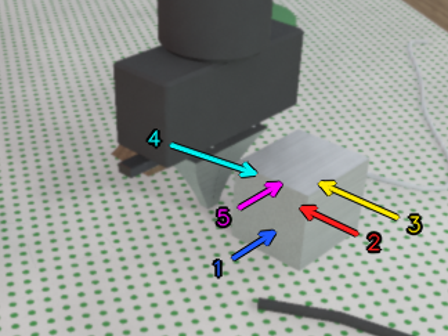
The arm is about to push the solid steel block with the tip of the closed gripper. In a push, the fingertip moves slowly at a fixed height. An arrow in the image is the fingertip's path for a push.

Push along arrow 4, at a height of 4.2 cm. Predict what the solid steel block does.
It slides, and turns counterclockwise by about 10° (seen from above).
